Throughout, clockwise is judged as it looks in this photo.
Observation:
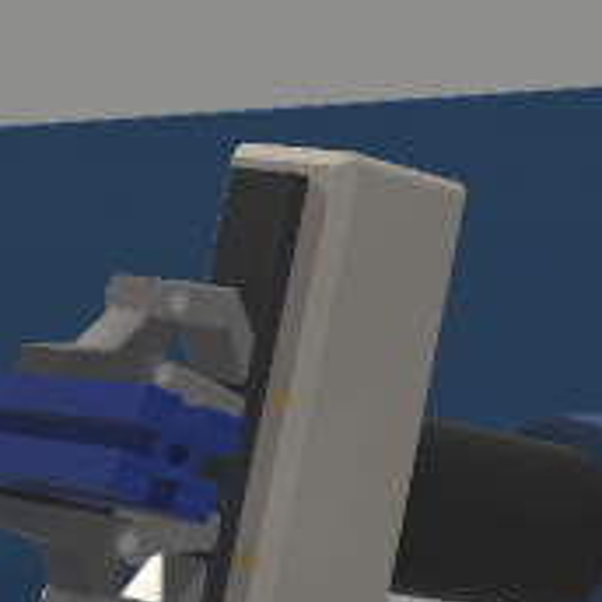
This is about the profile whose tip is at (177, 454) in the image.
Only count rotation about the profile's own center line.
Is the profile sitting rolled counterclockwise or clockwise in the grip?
Clockwise

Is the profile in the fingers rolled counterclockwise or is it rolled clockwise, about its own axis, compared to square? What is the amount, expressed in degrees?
10 degrees clockwise
